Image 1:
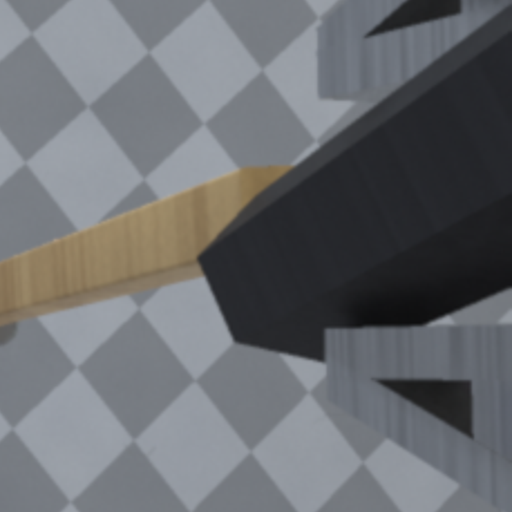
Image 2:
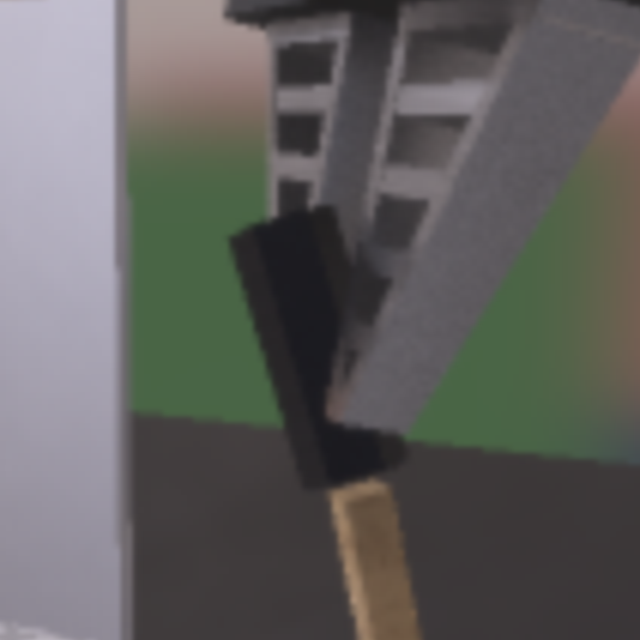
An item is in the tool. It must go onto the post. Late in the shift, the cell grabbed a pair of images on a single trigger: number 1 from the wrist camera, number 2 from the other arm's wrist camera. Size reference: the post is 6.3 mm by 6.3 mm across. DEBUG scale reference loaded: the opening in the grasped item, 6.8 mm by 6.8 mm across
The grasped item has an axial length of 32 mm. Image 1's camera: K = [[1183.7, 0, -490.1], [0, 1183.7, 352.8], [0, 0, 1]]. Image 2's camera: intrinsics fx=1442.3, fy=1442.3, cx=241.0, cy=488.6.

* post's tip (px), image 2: (360, 490)
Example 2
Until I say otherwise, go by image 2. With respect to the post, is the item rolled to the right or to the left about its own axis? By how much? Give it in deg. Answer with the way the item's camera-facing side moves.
right, 13.1 deg
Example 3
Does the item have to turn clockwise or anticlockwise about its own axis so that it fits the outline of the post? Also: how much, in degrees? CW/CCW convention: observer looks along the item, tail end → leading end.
clockwise, 13.1 deg
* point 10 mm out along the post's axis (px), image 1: (375, 178)
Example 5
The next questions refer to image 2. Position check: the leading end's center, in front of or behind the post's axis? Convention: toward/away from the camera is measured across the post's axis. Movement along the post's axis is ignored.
in front
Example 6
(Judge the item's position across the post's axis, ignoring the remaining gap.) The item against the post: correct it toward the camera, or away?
away
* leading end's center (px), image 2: (357, 477)
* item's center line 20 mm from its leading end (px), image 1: (485, 165)
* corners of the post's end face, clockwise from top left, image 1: (239, 167), (325, 163), (331, 246), (245, 250)
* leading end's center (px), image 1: (290, 280)
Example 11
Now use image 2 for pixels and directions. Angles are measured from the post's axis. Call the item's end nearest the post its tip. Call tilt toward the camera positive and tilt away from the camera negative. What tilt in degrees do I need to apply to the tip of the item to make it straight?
-10.4°
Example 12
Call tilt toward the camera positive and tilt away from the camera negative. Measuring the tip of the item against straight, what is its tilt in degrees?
+10.4°
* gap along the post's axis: 3.4 mm
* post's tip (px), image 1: (285, 206)
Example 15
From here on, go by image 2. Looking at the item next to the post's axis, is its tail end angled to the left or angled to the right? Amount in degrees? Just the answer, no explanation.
left, 5.5 deg
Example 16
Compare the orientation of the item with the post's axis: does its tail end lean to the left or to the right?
left
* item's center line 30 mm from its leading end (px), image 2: (285, 239)
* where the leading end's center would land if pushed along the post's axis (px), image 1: (263, 285)
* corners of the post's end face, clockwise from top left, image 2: (328, 492), (373, 479), (392, 488), (345, 502)
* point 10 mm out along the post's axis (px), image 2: (345, 414)
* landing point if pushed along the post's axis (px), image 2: (362, 503)
